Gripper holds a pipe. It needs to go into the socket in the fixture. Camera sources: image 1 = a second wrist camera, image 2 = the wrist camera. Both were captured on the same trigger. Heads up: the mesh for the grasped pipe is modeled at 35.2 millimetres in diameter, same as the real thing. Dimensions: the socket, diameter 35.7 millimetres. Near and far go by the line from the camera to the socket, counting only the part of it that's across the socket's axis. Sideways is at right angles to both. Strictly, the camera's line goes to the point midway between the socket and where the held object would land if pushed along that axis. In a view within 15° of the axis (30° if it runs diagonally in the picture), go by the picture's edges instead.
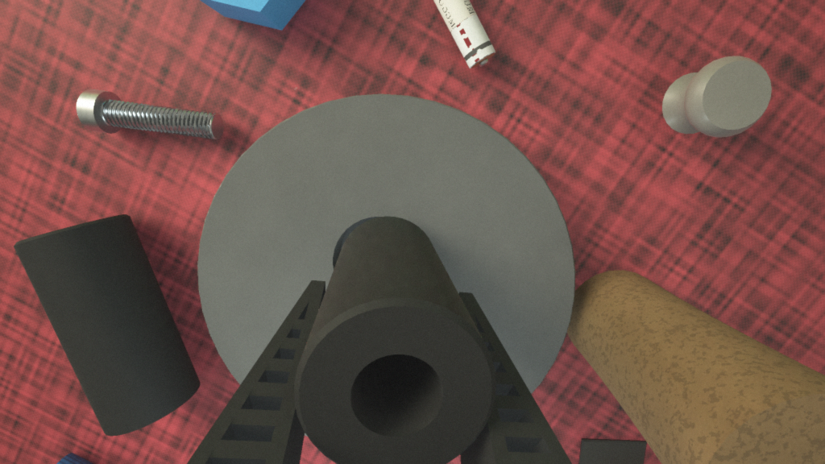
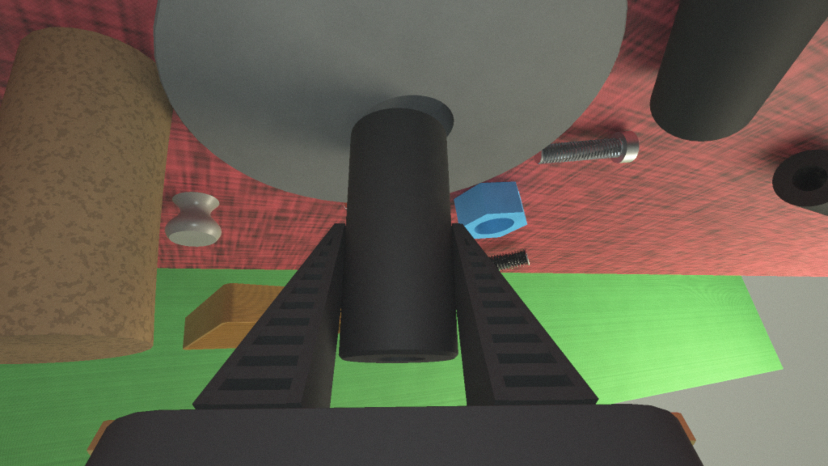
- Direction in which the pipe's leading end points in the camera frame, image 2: [-0.01, -0.93, 0.38]
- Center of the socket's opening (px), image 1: (380, 263)
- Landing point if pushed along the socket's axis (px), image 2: (397, 131)
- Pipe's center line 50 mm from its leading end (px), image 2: (398, 270)
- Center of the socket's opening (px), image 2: (406, 128)
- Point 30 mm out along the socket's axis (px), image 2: (416, 201)
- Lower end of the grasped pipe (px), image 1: (388, 264)
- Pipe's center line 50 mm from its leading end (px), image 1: (392, 325)
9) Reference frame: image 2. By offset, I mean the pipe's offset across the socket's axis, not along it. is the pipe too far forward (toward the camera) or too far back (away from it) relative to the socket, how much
too far back, 1.0 mm
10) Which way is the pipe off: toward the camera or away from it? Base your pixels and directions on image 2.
Away from the camera, 1.0 mm.
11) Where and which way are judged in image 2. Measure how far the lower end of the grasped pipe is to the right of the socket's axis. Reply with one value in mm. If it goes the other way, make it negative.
-3.3
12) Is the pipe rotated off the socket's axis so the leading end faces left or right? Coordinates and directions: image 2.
Right
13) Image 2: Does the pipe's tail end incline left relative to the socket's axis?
Yes
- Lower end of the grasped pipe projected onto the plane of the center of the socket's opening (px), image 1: (388, 261)
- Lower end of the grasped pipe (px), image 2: (398, 139)
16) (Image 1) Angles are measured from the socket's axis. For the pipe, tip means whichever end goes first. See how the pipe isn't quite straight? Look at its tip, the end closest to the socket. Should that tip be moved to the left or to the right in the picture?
Right
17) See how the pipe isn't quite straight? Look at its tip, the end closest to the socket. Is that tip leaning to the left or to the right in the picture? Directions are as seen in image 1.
Left
